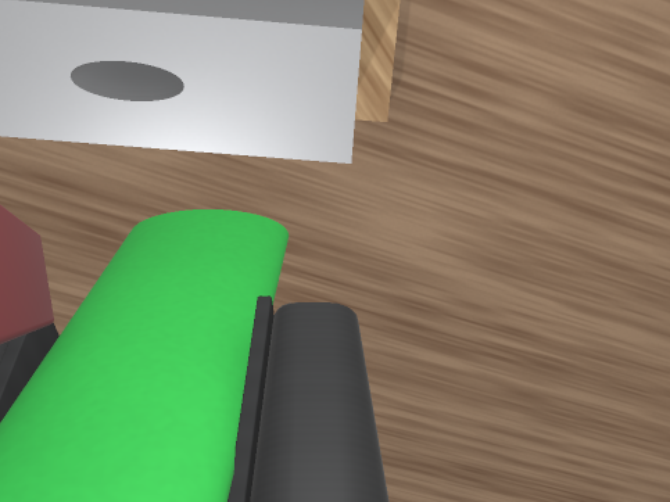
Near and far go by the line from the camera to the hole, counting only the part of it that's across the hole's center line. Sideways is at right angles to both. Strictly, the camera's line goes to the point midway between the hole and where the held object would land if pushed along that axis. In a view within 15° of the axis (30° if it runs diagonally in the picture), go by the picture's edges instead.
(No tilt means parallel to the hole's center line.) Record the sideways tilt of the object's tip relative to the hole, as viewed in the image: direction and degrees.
Right, 5°

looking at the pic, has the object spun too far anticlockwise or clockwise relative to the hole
anticlockwise

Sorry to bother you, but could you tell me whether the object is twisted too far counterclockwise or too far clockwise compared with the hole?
Counterclockwise

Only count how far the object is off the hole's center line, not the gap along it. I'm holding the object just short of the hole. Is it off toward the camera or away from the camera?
It's off toward the camera.

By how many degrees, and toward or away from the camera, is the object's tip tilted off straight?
11 degrees, away from the camera.

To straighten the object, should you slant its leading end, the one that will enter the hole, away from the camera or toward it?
toward

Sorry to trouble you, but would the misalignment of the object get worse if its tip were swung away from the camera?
Yes

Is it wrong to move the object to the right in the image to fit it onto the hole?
Yes

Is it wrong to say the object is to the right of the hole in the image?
No

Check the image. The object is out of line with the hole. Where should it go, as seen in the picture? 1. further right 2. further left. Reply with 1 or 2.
2
